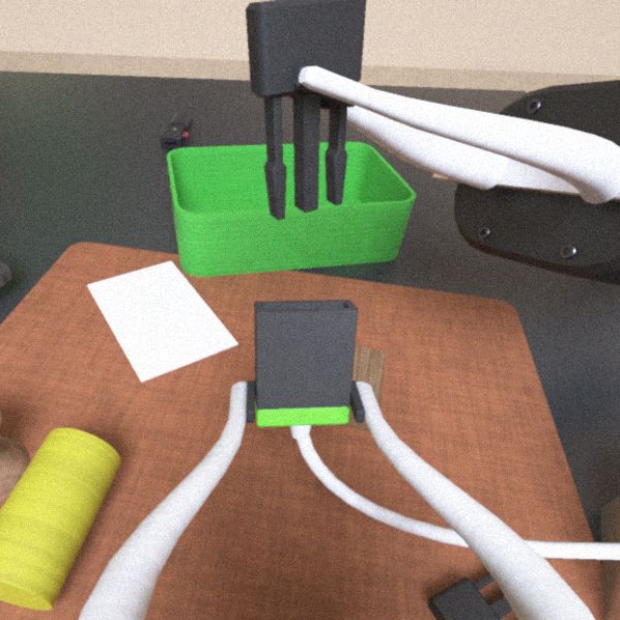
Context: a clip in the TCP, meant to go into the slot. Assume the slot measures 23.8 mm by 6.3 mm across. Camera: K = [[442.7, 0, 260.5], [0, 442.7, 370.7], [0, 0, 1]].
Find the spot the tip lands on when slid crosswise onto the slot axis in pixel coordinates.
[308, 213]
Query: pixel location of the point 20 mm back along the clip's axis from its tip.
[306, 130]
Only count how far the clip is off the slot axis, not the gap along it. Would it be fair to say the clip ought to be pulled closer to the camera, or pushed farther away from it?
pulled
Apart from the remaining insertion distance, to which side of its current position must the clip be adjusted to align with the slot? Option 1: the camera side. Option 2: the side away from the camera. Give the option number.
1
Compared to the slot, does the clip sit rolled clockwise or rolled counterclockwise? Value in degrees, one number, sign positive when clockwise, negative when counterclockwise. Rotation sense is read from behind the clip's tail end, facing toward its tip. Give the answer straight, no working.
-21
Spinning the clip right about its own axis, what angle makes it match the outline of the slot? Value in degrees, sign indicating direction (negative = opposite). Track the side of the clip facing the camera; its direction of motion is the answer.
-21
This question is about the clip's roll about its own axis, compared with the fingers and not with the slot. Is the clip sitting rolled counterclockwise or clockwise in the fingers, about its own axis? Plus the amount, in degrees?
0°
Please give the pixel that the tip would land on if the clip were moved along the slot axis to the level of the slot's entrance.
[303, 292]
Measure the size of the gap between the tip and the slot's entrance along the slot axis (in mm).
24.1
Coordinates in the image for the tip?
[306, 208]
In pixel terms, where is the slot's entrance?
[304, 305]
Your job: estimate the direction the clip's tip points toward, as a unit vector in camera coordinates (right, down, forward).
[0.06, 0.75, 0.66]
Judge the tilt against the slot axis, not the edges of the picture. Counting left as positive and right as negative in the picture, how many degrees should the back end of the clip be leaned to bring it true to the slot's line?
-2°
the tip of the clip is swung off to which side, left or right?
right
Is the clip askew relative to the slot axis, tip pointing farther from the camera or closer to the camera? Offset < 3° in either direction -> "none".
farther
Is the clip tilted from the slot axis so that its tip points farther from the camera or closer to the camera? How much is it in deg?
17° farther
